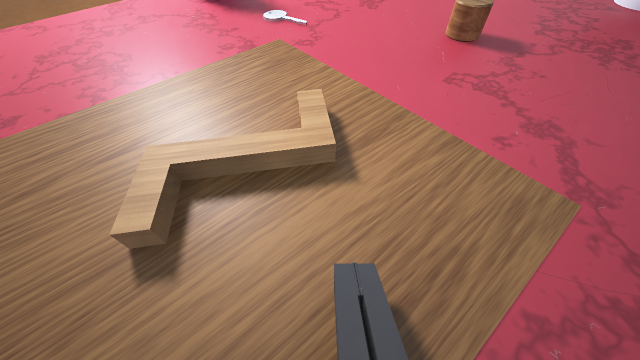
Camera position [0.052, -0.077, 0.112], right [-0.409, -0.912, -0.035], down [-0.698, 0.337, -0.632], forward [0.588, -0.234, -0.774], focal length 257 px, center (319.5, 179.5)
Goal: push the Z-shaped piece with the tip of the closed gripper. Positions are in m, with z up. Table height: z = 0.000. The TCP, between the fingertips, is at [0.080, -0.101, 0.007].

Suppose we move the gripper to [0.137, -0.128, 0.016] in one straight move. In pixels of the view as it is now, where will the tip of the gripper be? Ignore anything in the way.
[348, 149]

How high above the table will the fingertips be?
0.016 m

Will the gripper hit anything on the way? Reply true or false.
false
